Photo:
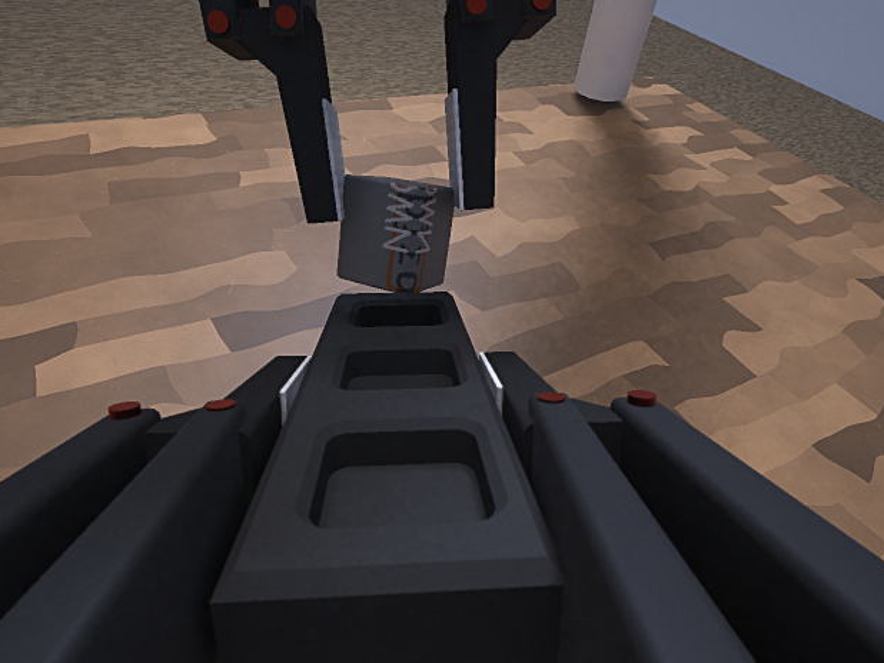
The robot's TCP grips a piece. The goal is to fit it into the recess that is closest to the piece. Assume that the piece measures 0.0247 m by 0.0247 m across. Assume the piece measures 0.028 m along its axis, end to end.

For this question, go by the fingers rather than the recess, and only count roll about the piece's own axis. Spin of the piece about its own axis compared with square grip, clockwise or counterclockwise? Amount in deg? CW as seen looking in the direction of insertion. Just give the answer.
clockwise, 30°

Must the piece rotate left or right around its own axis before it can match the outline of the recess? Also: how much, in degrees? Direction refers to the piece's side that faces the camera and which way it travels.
right, 30°

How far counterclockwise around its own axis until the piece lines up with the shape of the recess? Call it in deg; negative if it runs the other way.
30

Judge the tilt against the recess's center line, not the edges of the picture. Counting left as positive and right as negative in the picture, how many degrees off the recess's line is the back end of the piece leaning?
-8°

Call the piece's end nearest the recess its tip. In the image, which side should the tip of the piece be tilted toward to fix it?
Right

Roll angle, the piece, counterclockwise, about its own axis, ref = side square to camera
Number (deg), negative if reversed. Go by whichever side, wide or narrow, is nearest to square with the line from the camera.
-29
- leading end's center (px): (391, 280)
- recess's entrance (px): (398, 311)
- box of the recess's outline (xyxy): [352, 299, 445, 325]
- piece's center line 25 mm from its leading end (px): (401, 192)
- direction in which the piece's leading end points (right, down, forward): [-0.13, 0.93, 0.33]
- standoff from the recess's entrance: 9.7 mm
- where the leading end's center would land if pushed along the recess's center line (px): (392, 312)
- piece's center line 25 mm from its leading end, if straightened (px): (389, 191)
